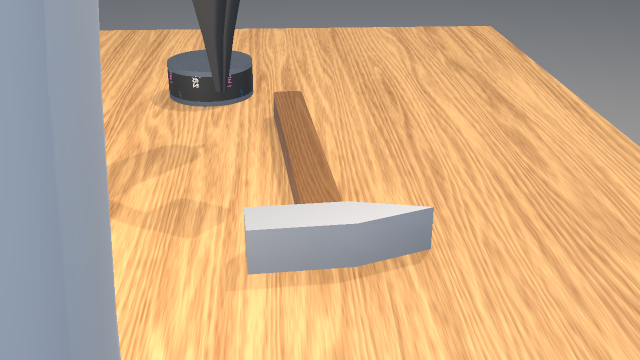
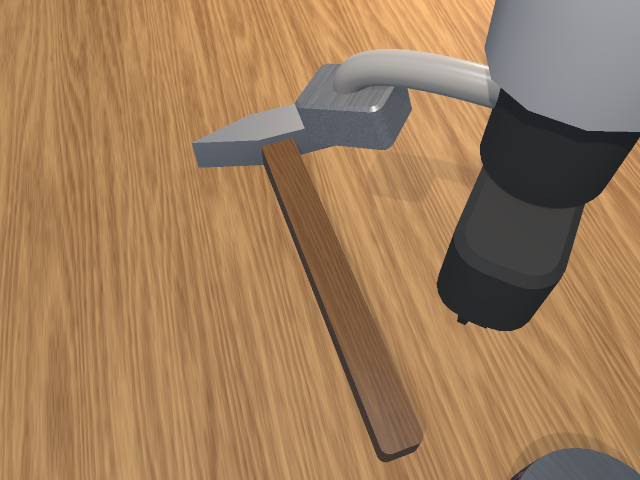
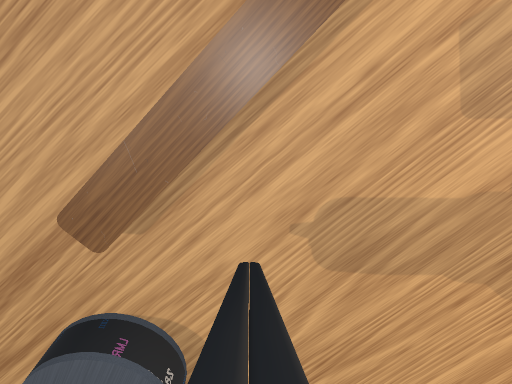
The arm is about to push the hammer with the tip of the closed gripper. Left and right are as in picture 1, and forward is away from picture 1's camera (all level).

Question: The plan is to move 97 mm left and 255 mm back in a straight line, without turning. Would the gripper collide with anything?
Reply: No
